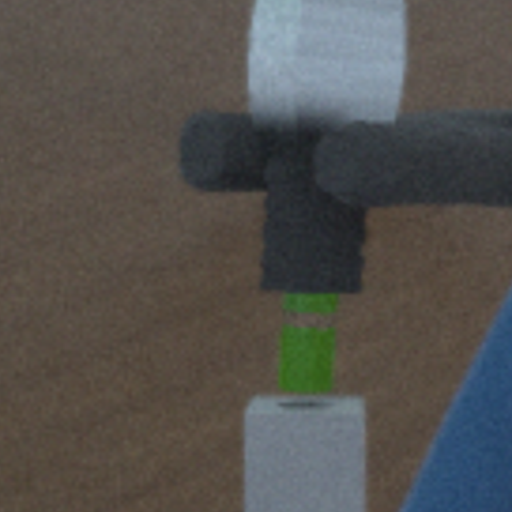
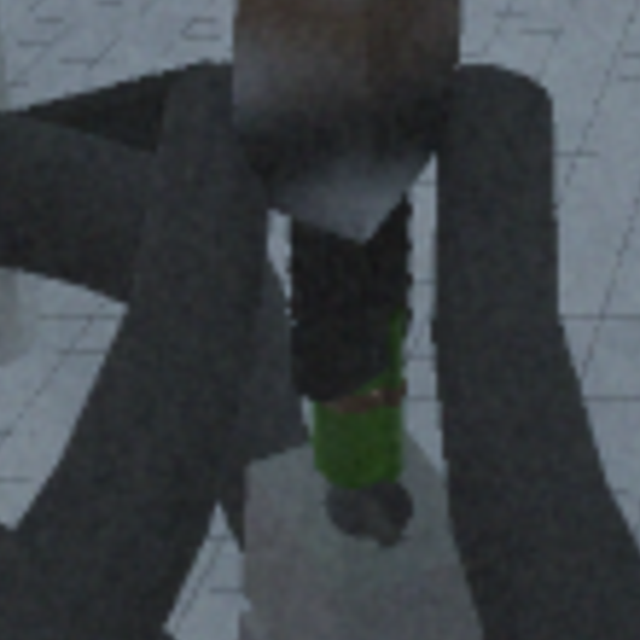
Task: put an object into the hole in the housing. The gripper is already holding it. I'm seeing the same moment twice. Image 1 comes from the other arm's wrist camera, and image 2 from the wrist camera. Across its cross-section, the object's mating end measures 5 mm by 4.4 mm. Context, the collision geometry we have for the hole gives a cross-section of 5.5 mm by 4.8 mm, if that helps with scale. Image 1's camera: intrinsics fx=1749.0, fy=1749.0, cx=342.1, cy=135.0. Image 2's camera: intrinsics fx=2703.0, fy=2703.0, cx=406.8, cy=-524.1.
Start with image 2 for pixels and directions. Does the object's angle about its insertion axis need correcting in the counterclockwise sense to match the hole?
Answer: No.

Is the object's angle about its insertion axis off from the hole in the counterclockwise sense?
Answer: Yes.

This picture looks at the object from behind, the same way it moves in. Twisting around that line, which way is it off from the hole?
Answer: Counterclockwise.

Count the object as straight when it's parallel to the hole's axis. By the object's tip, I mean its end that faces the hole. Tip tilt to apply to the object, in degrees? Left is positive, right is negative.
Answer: +4.1°

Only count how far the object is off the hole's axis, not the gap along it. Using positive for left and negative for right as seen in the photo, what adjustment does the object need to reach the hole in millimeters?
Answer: -1.0 mm

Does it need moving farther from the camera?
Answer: No.

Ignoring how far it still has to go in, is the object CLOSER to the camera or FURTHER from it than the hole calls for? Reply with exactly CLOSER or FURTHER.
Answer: FURTHER

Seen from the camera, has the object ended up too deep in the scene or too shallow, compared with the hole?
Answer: Too deep
